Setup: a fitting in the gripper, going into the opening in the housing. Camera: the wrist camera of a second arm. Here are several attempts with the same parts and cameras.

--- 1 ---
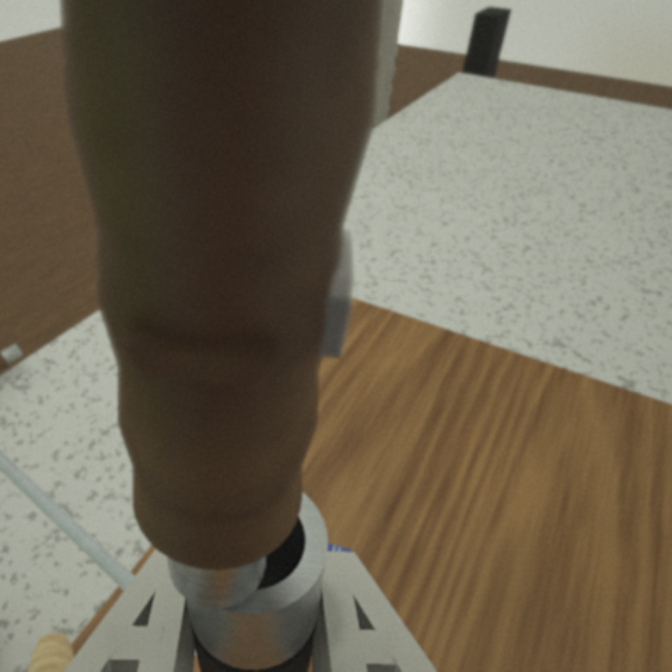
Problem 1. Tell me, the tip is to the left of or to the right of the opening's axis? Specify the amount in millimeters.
2.9 mm left
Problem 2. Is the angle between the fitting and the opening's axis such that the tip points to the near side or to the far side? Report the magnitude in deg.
1 degree to the far side
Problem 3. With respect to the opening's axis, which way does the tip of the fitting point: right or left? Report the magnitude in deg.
3 degrees left
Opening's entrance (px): (252, 537)
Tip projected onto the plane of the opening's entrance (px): (217, 563)
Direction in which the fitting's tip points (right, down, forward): [-0.06, 0.75, 0.66]

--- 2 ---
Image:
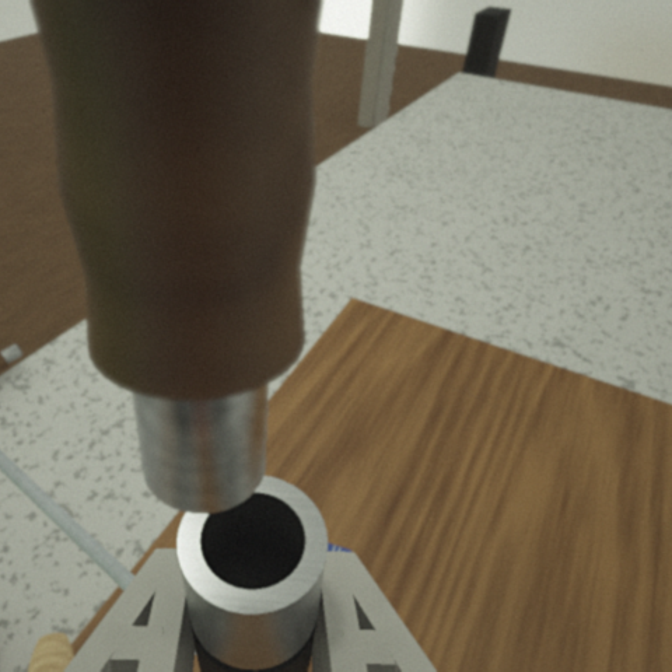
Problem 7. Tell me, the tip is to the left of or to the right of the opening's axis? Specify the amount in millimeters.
3.1 mm left
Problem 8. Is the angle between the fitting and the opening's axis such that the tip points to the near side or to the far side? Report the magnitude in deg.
7 degrees to the near side
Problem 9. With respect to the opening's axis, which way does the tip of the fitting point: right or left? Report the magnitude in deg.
1 degree left
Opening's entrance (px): (252, 537)
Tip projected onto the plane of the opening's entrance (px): (216, 571)
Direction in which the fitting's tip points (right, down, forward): [-0.02, 0.84, 0.55]

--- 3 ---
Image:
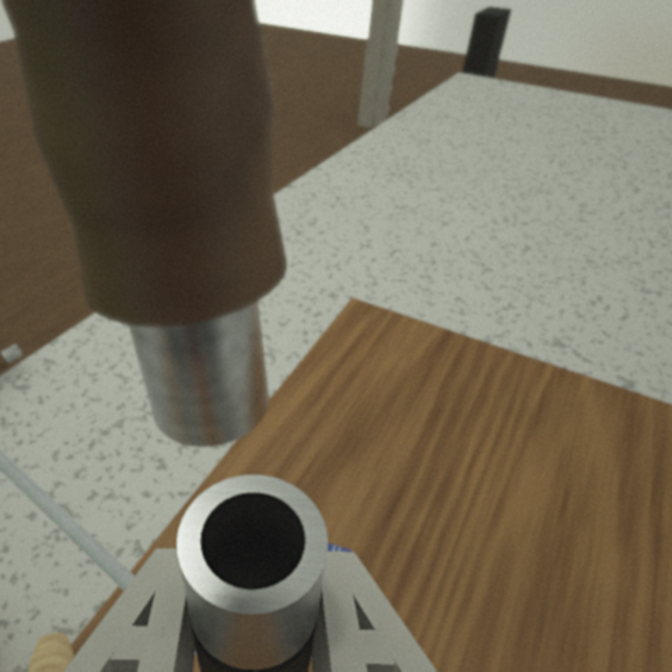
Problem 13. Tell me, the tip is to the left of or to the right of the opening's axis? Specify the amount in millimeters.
2.5 mm left
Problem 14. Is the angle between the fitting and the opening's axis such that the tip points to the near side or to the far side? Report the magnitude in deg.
7 degrees to the near side
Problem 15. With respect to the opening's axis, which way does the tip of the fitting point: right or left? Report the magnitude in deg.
5 degrees right
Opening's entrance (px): (252, 537)
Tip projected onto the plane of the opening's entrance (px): (221, 529)
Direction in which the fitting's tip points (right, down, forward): [0.10, 0.83, 0.55]

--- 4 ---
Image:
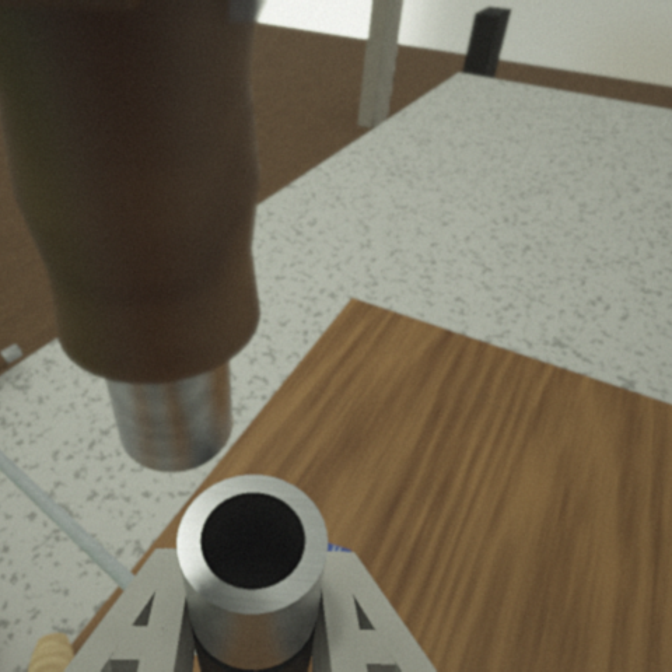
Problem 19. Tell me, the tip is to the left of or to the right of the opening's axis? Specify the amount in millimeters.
4.9 mm left
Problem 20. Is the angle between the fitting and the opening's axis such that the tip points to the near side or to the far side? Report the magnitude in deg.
0 degrees
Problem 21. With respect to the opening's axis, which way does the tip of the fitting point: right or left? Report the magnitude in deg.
0 degrees
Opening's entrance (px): (252, 537)
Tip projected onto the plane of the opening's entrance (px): (191, 529)
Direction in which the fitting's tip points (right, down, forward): [0.00, 0.76, 0.65]

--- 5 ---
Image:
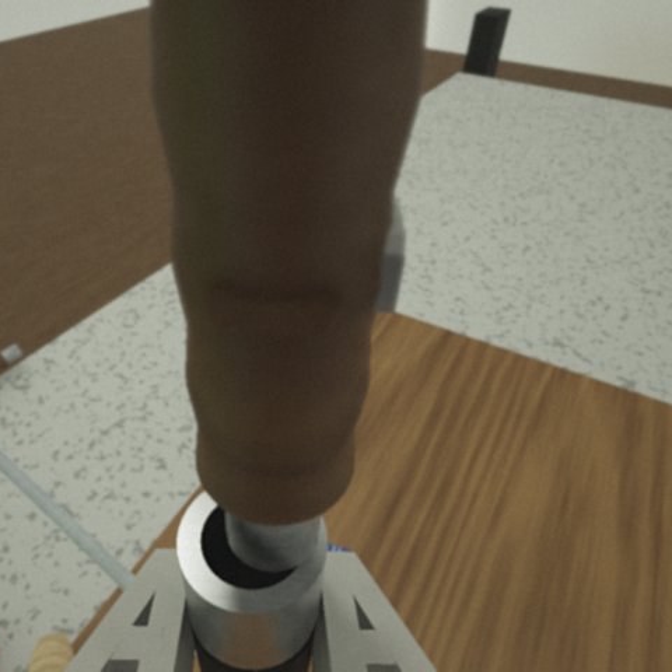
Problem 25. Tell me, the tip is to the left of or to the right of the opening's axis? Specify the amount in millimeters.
1.6 mm right
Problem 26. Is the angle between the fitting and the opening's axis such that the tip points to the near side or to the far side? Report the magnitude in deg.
0 degrees
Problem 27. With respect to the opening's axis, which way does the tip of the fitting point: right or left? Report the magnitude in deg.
0 degrees
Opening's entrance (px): (252, 537)
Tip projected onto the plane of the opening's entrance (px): (272, 530)
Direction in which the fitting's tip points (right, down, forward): [0.00, 0.76, 0.65]

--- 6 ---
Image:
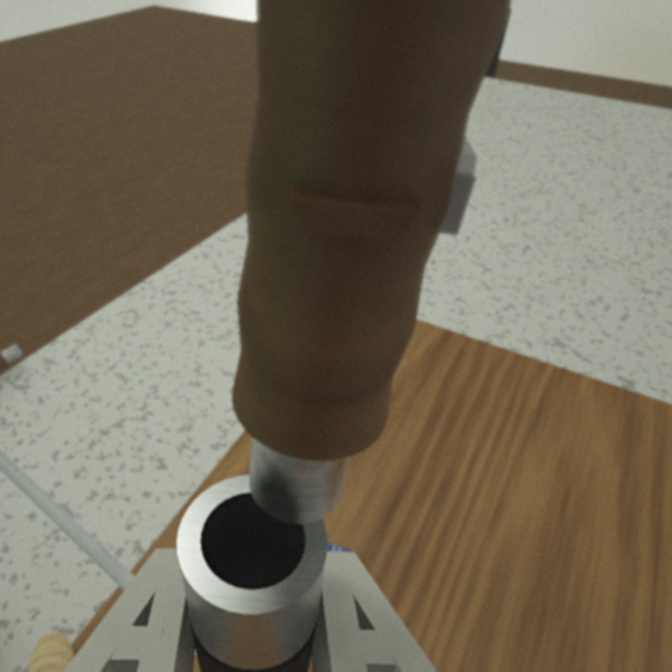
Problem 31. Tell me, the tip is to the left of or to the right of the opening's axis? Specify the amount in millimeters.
3.3 mm right
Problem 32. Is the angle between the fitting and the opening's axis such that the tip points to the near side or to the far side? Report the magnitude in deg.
3 degrees to the near side
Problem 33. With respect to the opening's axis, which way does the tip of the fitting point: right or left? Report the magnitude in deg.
4 degrees left
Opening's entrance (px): (252, 537)
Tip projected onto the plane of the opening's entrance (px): (293, 503)
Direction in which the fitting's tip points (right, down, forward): [-0.07, 0.79, 0.61]

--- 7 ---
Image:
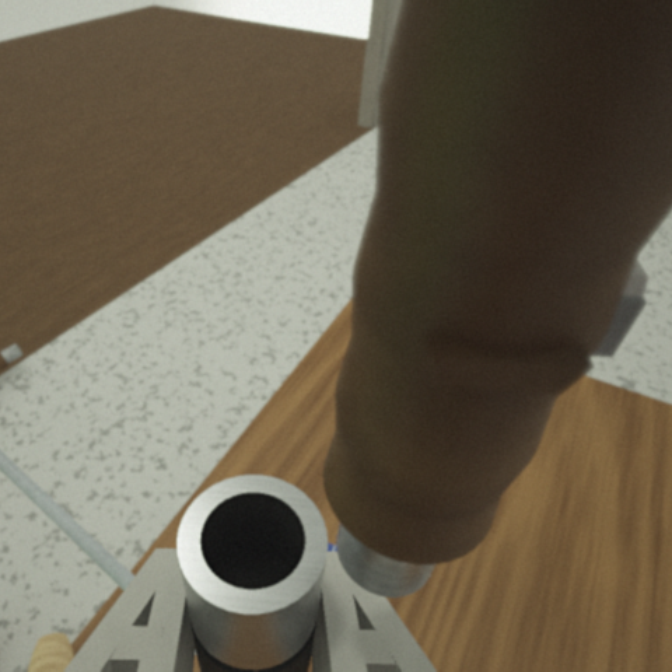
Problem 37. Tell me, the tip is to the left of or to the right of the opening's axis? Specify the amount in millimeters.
10.5 mm right
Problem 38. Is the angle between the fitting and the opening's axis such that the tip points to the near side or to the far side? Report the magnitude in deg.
3 degrees to the far side
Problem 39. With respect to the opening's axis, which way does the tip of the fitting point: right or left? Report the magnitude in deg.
1 degree left
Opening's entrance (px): (252, 537)
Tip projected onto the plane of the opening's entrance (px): (382, 555)
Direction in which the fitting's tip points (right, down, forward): [-0.01, 0.72, 0.69]

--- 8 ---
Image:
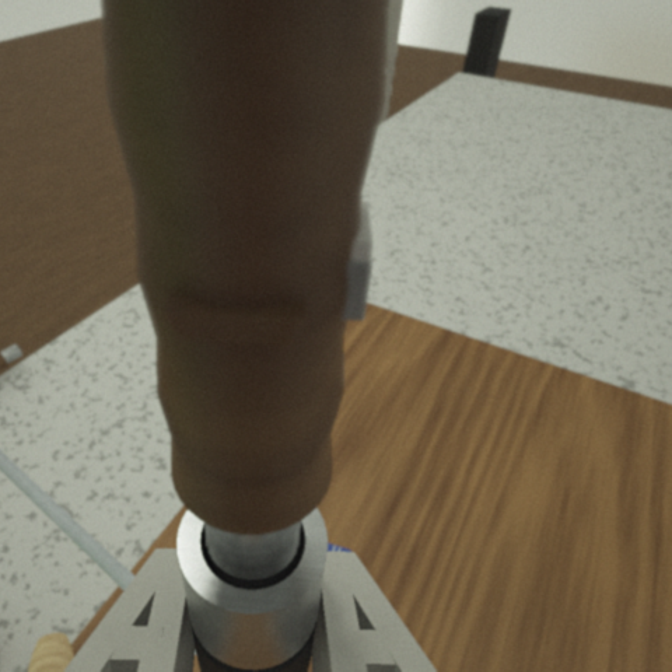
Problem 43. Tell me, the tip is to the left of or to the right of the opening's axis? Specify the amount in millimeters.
0.0 mm
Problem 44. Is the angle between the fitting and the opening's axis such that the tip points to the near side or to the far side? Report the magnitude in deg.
0 degrees
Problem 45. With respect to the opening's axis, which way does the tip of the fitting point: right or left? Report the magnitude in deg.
0 degrees
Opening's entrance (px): (252, 537)
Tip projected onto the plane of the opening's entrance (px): (252, 537)
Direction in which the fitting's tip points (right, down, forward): [0.00, 0.76, 0.65]
